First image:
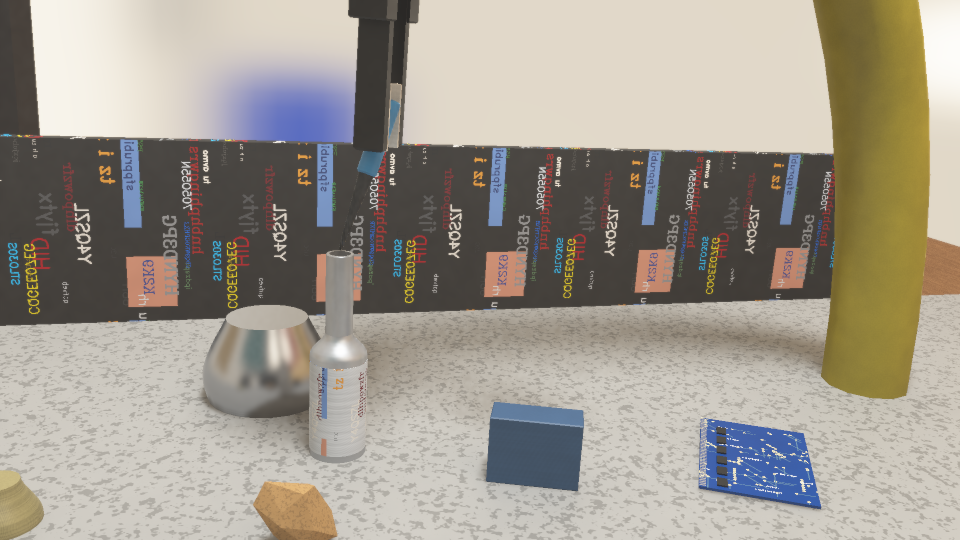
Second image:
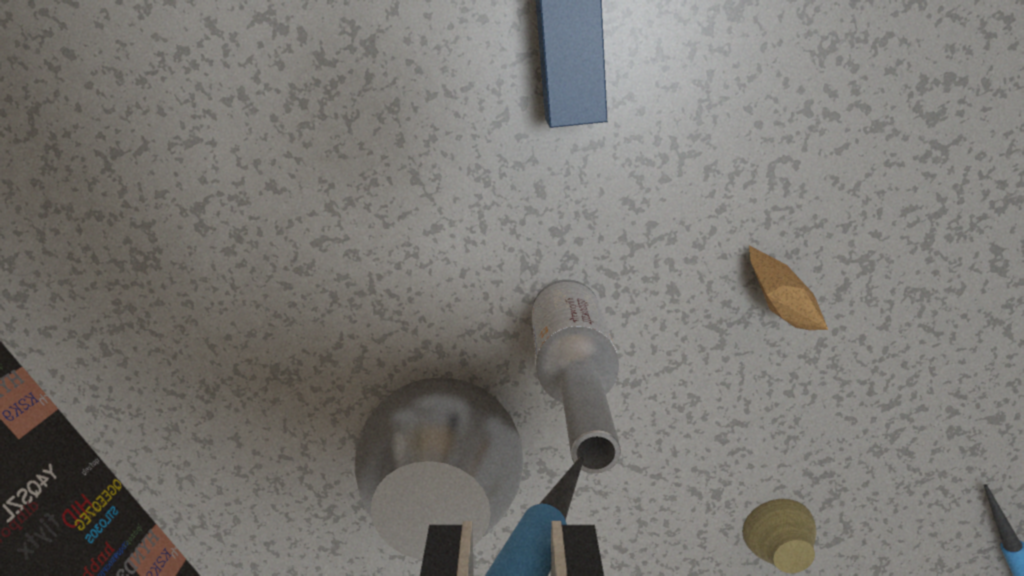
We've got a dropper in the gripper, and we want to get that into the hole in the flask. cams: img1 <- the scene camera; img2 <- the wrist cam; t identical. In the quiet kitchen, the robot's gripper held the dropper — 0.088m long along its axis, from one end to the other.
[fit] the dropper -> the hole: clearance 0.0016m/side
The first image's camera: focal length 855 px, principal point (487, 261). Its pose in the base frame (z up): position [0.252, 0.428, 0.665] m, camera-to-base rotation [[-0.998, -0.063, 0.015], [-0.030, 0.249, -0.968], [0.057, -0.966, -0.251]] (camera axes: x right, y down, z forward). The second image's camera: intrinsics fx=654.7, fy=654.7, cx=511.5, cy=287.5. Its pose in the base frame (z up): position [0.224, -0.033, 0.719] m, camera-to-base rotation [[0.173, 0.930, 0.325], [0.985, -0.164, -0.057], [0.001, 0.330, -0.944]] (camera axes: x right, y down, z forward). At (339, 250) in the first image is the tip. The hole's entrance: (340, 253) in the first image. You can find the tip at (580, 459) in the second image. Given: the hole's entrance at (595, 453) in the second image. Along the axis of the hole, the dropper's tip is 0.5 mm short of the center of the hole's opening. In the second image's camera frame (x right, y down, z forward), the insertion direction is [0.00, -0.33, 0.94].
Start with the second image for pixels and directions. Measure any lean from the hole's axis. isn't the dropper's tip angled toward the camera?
no
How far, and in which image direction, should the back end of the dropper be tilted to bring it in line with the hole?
14° to the right
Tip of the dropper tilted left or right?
Right
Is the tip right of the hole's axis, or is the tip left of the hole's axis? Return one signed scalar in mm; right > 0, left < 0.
-4.9
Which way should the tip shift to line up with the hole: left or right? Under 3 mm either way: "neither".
Right
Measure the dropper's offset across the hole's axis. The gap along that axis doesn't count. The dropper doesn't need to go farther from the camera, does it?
No, it doesn't.
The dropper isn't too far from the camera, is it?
Yes, it is.
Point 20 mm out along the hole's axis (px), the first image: (340, 218)
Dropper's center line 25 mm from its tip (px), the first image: (354, 208)
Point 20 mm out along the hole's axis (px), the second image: (604, 493)
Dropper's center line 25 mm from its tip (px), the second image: (563, 491)
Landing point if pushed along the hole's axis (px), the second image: (580, 458)
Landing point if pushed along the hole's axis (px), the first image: (339, 251)
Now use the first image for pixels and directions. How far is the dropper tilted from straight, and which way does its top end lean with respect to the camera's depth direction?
12 degrees, top end away from the camera
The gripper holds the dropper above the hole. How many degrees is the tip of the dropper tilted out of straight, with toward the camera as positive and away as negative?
+12°
